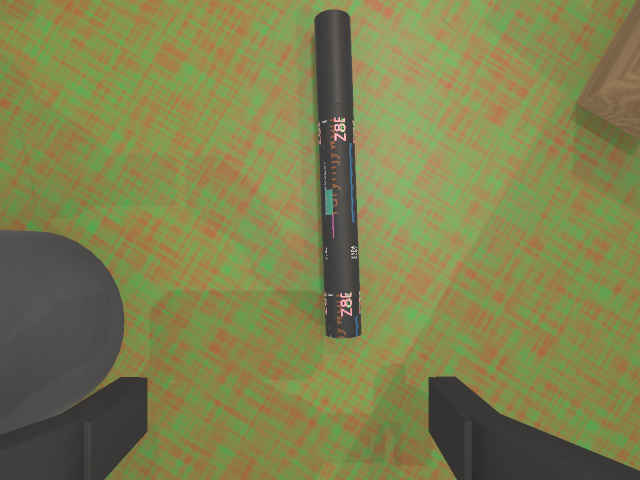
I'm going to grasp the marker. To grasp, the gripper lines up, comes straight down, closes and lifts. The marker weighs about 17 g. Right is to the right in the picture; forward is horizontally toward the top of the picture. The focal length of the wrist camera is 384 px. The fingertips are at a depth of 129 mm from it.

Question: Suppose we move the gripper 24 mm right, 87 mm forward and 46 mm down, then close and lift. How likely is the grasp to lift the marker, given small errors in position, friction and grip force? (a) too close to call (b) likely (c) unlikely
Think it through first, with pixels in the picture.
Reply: Open fingertips: (244, 169) and (450, 169)
Their height above the table: 4 mm
Way in: clear.
The fingers overlap it by 12 mm from their tips.
Width at the pads: 15 mm
Once gripped, the pads press on it head-on.
Weight: about 17 g
Center of mass: (337, 176), 3 mm horizontally from the middle of where it's gripped
The pads can hold that.
Answer: b
